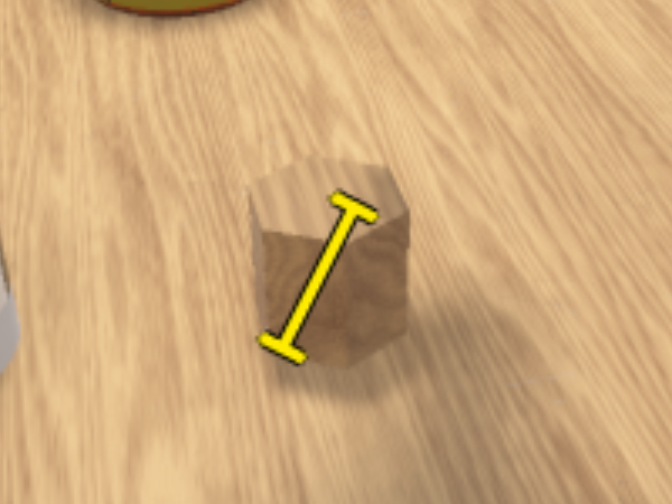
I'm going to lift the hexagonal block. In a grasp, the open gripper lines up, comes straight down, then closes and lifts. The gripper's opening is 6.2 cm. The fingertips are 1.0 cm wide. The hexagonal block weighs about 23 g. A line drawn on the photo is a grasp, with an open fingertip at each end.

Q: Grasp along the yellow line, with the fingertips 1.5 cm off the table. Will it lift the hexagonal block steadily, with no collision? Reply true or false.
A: true
